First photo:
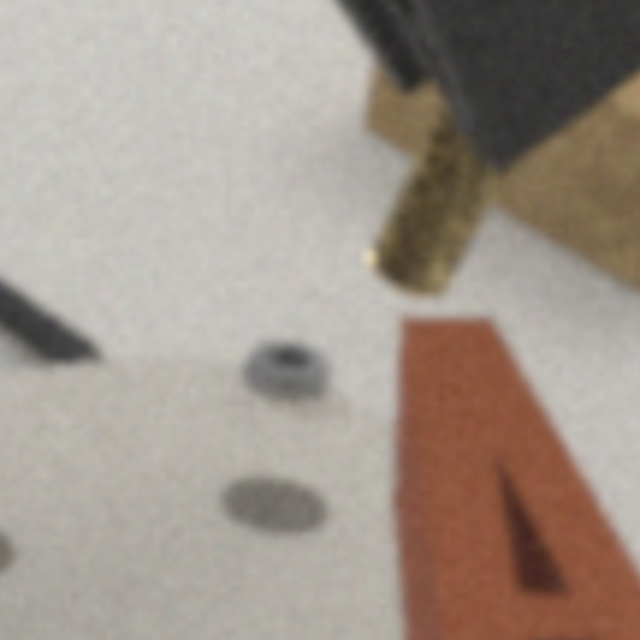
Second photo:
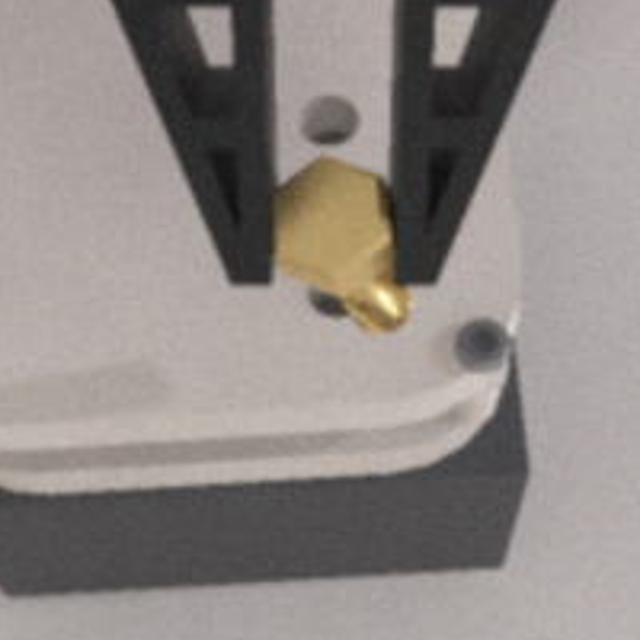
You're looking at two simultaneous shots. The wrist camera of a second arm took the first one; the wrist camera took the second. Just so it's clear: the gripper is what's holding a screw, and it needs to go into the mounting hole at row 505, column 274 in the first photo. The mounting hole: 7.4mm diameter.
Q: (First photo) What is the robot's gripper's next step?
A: Swing the screw's upper end 14.8° left and 2.3° away from the camera, pivoting on its tip. Shift the screw 6.1 mm left and 9.0 mm toward the camera. Then slide it straight in.
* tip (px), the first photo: x=406, y=274
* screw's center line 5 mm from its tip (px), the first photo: x=436, y=213
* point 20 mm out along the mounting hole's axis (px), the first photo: x=317, y=233
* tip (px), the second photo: x=381, y=306
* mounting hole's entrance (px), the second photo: x=338, y=288
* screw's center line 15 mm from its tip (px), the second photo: x=352, y=257
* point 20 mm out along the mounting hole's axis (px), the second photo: x=329, y=186
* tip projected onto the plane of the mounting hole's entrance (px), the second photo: x=382, y=367
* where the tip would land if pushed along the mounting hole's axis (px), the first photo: x=376, y=455
